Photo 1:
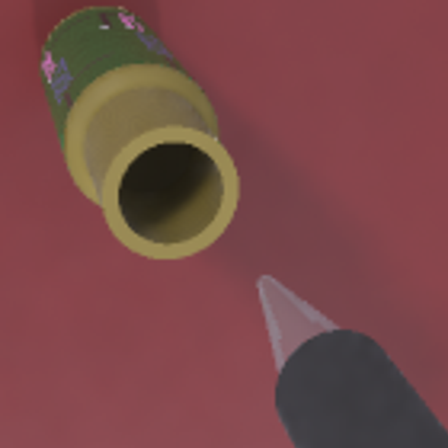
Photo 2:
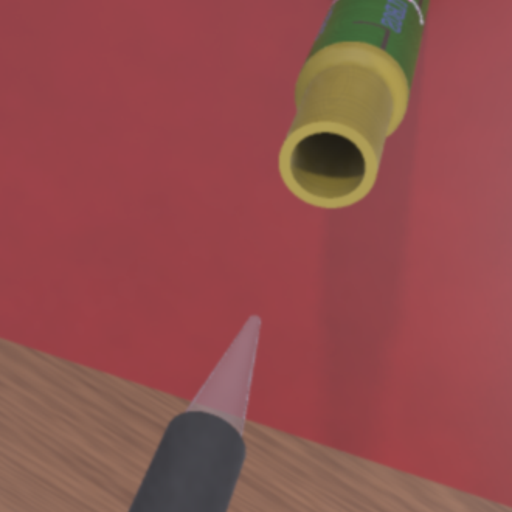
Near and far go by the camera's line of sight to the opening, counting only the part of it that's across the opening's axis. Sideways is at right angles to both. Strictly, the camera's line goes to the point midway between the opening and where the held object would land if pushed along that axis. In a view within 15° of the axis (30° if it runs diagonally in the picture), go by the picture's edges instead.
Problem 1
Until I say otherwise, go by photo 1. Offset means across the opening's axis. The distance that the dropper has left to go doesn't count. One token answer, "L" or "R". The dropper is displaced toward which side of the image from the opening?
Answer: R

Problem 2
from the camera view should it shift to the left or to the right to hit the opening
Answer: to the left

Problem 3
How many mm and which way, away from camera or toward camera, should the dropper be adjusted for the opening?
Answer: 0.9 mm away from the camera.

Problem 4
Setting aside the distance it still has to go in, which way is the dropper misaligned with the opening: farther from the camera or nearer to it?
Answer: Nearer

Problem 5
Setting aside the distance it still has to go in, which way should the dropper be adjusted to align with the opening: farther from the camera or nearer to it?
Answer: Farther
